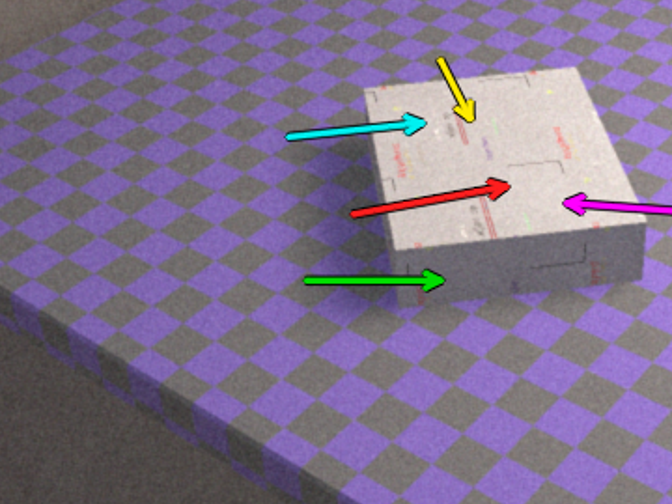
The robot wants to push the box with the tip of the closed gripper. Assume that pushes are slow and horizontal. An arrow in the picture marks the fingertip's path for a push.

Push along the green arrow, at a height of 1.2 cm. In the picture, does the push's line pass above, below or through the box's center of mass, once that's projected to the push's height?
Below it

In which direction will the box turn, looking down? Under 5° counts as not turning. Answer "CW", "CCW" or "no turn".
CCW
